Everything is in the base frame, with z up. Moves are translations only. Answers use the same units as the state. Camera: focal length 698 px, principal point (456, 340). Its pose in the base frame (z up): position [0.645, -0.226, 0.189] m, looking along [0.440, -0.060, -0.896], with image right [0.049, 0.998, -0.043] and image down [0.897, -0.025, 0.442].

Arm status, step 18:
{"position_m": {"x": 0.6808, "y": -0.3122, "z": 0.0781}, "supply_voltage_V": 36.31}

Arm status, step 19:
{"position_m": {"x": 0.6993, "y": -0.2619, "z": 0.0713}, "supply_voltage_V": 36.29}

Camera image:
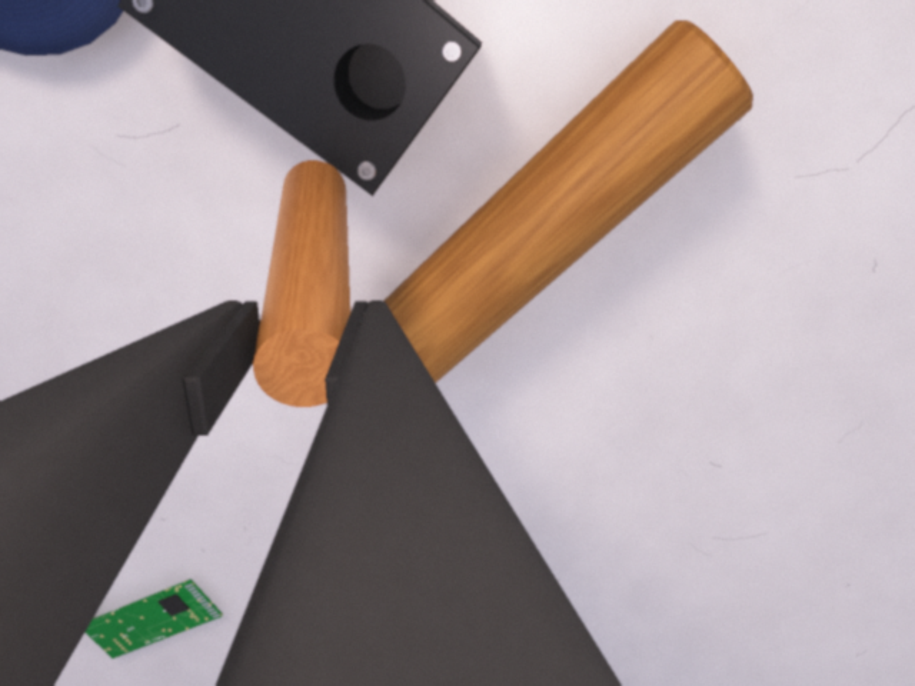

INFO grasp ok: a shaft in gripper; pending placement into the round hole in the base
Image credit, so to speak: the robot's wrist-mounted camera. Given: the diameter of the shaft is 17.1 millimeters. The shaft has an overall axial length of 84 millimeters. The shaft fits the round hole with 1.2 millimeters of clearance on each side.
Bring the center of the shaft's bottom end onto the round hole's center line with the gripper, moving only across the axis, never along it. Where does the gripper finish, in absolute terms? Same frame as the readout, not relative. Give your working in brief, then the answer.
Now at {"x": 0.6993, "y": -0.2619, "z": 0.0713}
Move by {"x": -0.0261, "y": 0.0164, "z": 0.0000}
x: 0.6993 - 0.0261 = 0.6732
y: -0.2619 + 0.0164 = -0.2455
z: 0.0713 + 0.0000 = 0.0713
Answer: {"x": 0.6732, "y": -0.2455, "z": 0.0713}
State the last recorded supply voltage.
36.29 V
